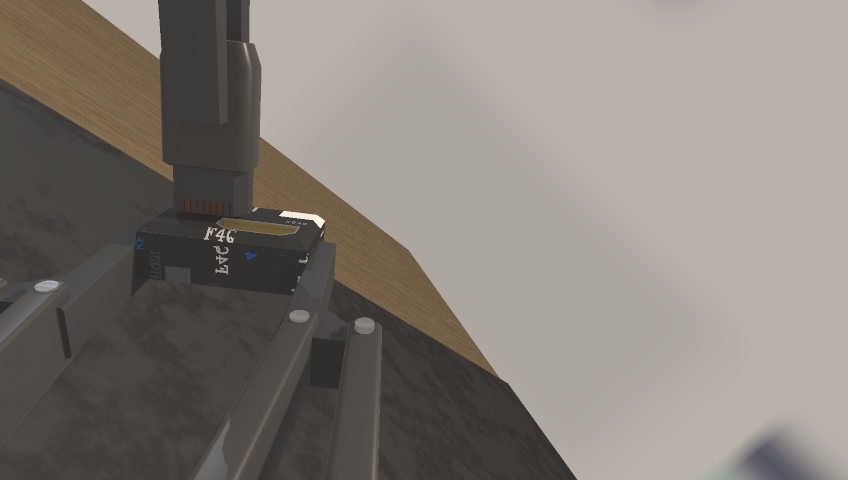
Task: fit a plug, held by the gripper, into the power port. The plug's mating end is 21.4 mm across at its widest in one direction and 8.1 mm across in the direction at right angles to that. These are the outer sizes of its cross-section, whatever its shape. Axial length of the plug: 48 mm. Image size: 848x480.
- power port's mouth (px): x=256, y=227
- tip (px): x=211, y=210
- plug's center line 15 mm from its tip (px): x=212, y=160
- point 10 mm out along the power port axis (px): x=257, y=193
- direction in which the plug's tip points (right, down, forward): [-0.12, 0.94, 0.32]
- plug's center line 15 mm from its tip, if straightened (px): x=212, y=160
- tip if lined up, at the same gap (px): x=257, y=220
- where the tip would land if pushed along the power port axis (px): x=211, y=216

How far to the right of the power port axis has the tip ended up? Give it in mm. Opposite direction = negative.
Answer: -12.5

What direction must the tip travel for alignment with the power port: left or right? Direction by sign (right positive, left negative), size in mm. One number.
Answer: 12.5

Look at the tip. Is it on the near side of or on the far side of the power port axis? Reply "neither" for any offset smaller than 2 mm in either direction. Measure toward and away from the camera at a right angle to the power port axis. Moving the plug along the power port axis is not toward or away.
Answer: far side

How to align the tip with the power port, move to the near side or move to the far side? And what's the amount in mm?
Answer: 8.3 mm to the near side
